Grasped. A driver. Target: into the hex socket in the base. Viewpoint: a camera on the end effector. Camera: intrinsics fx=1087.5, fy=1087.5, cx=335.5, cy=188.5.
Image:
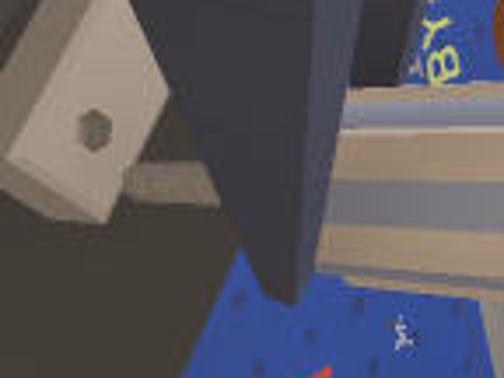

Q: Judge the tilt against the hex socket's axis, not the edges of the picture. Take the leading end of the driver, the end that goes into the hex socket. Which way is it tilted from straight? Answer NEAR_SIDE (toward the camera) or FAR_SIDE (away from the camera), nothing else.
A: NEAR_SIDE

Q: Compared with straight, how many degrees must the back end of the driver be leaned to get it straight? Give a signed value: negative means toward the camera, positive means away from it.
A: -4°

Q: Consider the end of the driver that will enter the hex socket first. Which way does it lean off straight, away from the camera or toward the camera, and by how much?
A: Toward the camera, 4°

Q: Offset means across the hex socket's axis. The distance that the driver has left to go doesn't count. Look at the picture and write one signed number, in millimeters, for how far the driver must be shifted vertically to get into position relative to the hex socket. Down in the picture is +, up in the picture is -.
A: -7.7 mm

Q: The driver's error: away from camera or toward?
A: Away from the camera.

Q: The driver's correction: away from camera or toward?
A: Toward the camera.

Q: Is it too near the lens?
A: No
